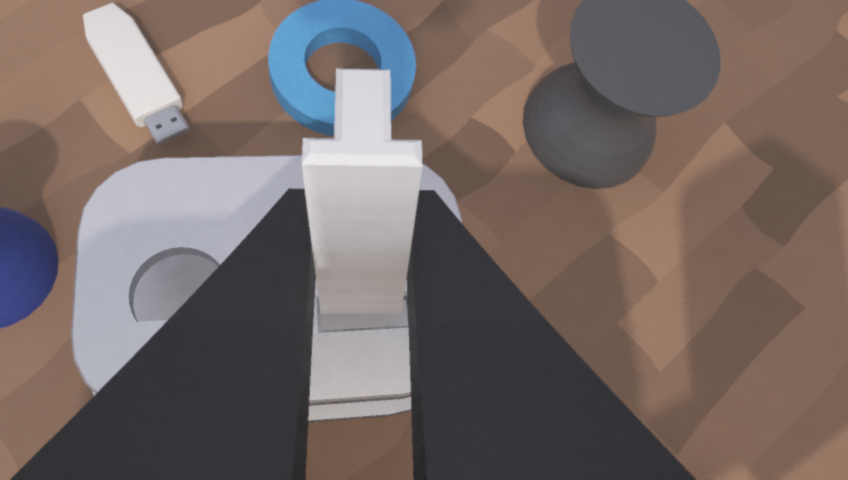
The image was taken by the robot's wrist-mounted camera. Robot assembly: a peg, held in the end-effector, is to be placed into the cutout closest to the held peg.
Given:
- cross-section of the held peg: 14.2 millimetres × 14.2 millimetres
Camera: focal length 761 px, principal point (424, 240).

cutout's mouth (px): (363, 283)
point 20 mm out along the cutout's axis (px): (372, 247)

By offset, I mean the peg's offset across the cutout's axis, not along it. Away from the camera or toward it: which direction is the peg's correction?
Toward the camera.

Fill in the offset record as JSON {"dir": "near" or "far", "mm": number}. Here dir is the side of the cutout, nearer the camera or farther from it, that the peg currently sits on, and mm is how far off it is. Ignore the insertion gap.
{"dir": "far", "mm": 1}

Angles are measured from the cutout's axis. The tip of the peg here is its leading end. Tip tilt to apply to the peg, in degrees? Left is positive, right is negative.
+5°
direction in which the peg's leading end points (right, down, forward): [-0.08, 0.44, 0.90]
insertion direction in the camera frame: [-0.14, 0.34, 0.93]

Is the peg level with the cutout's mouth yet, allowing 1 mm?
yes
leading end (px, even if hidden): (361, 278)
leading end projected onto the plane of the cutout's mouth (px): (361, 280)

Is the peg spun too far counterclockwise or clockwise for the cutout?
Clockwise

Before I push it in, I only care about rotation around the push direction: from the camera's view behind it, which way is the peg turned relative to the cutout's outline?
Clockwise
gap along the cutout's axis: 1 mm

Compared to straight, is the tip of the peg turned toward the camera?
Yes

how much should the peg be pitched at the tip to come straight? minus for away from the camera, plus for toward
-5°
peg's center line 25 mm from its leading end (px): (362, 214)
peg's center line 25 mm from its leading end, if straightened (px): (372, 229)
